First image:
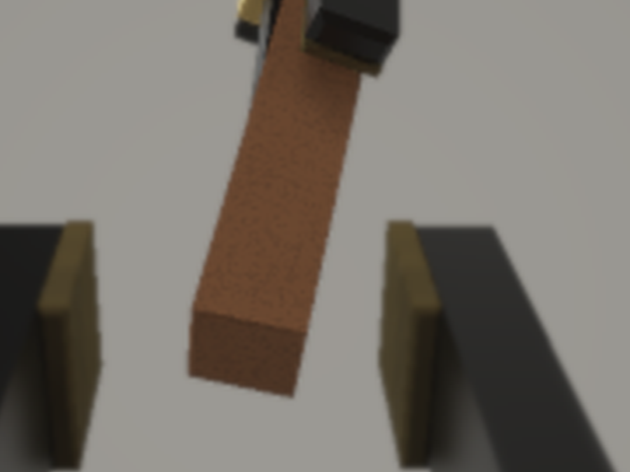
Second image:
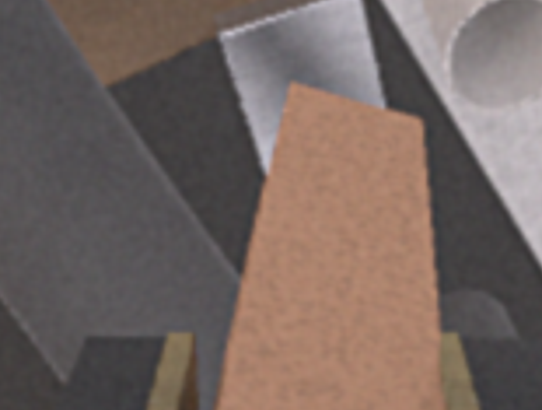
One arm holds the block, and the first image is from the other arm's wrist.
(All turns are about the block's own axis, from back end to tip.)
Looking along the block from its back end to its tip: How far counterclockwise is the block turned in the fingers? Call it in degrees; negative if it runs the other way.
-15
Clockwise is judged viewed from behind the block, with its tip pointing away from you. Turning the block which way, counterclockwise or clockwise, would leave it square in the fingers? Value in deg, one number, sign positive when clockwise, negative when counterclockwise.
-15
